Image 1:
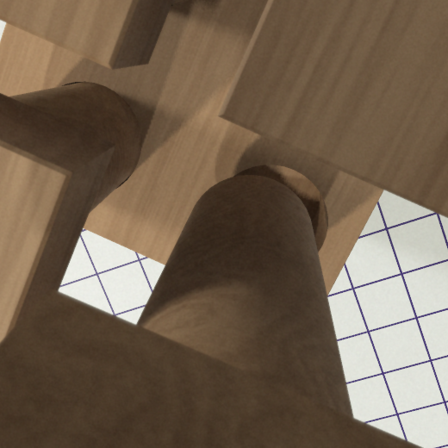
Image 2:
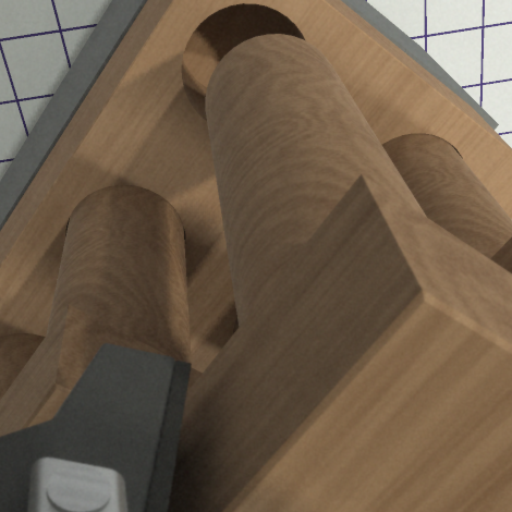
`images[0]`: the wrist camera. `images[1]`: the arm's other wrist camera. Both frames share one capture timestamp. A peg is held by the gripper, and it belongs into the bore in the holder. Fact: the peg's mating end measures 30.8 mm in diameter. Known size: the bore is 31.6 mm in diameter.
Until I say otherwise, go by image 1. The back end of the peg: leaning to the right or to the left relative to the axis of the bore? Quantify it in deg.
0 degrees
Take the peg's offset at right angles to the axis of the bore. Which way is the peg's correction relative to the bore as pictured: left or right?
Right
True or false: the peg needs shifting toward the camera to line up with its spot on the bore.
False
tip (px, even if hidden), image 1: (249, 234)
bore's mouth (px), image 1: (268, 222)
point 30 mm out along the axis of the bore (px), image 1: (268, 257)
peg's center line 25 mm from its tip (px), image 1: (245, 268)
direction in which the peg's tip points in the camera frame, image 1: [0.14, -0.23, 0.96]
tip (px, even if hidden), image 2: (272, 100)
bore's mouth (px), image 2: (247, 71)
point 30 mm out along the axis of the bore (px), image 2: (260, 114)
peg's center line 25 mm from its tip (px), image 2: (287, 141)
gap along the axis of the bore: 15 mm
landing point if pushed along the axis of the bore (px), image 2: (264, 80)
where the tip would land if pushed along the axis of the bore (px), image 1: (251, 217)
